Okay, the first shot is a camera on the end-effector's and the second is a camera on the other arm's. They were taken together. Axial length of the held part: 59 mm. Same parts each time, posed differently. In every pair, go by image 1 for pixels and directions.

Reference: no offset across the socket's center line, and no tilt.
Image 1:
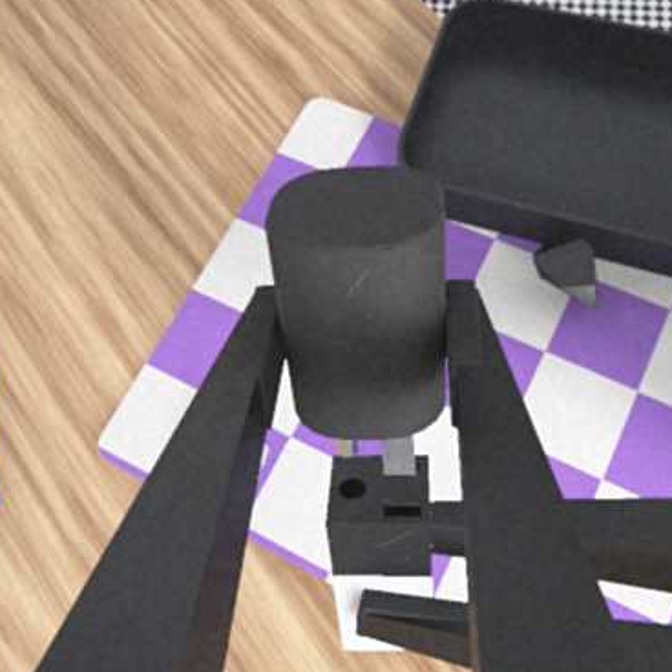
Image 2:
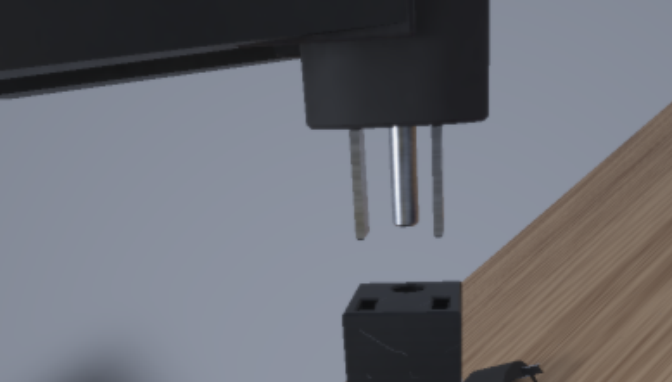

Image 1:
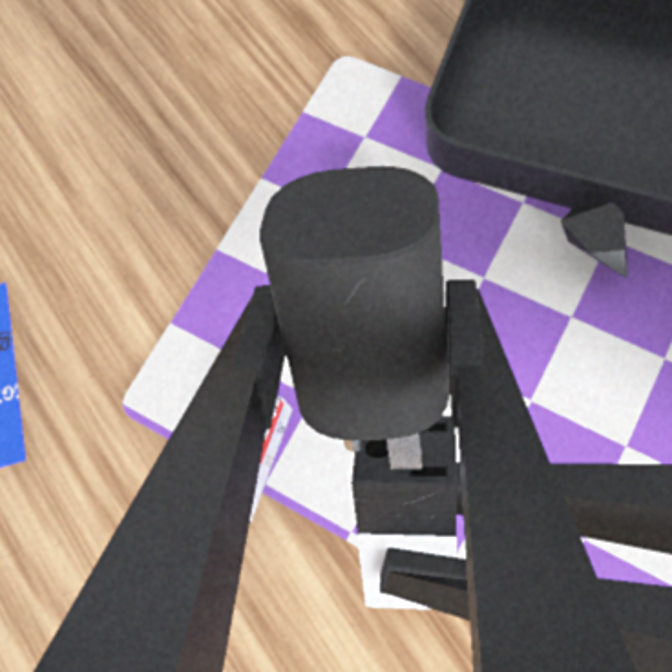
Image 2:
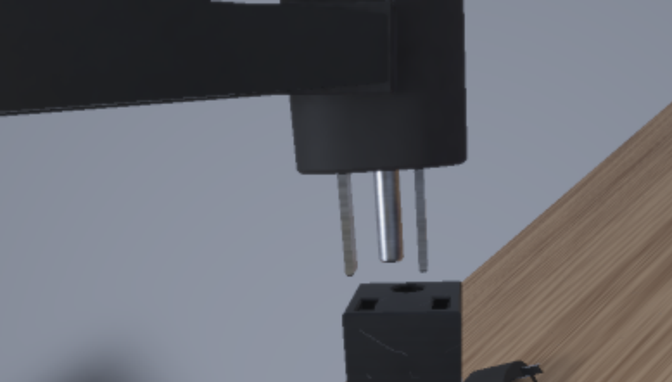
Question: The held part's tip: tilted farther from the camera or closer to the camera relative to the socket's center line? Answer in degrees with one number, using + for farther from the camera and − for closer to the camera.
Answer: 1

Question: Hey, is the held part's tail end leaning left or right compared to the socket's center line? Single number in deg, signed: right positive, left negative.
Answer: -2
